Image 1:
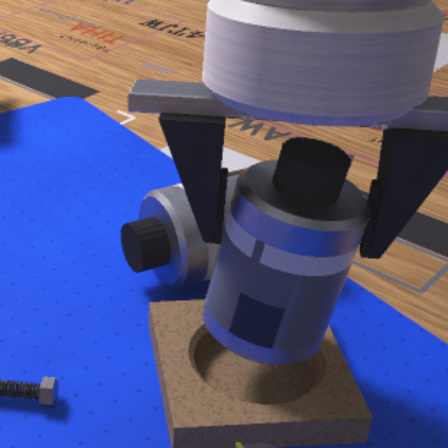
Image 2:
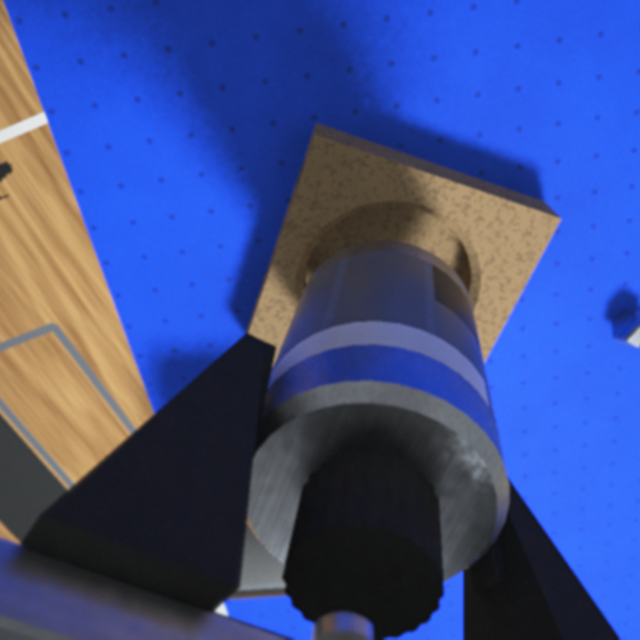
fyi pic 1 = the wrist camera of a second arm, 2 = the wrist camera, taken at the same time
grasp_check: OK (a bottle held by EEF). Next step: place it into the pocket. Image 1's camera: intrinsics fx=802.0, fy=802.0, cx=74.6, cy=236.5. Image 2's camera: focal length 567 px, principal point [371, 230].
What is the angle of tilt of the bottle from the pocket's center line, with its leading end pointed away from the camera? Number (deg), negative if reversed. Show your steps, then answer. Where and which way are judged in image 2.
Leading end at [385, 317]
50 mm back along its center line: [371, 481]
If it were straight, that would be at [416, 494]
The difference has a component of 18.2 px towards the camera
At about 4.78 px/mm, that's 18.2 / 4.78 = 3.8 mm
Its tail end leans asin(3.8 / 50) = 4° that way, so its leading end points away from the camera
So: 4
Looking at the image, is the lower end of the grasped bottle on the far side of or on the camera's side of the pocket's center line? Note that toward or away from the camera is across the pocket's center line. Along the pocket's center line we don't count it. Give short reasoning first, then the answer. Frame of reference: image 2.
Image 2: leading end at [385, 317], pocket at [389, 288]
Image 1: leading end at [259, 328], pocket at [256, 355]
Let g be the gap along the axis, d the offset away from image 2's camera, and s the offset to the right in image 2
s ≈ -2.1 mm
In image 2 it looks 6.4 mm out along the axis: 0.5 g + 0.86 d + 0.01 s = 6.4
In image 1 it looks 9.1 mm out along the axis: 0.75 g + 0.44 d - 0.49 s = 9.1
Solving: g = 9.7 mm, d = 1.8 mm
So: far side
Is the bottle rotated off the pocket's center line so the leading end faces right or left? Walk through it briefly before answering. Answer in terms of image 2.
Leading end at [385, 317]
50 mm back along its center line: [371, 481]
If it were straight, that would be at [416, 494]
The difference has a component of 41.7 px left
At about 6.59 px/mm, that's 41.7 / 6.59 = 6.3 mm
Its tail end leans asin(6.3 / 50) = 7° that way, so its leading end points right
So: right
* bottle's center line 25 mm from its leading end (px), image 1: [279, 268]
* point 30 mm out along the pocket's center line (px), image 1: [265, 285]
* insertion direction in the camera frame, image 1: [0.03, 0.83, 0.56]
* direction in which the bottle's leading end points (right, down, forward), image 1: [-0.12, 0.83, 0.55]
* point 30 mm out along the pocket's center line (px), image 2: [404, 362]
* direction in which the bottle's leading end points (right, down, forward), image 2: [0.07, -0.35, 0.93]
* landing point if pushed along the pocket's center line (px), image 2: [382, 296]
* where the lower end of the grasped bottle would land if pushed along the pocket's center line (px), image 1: [257, 349]
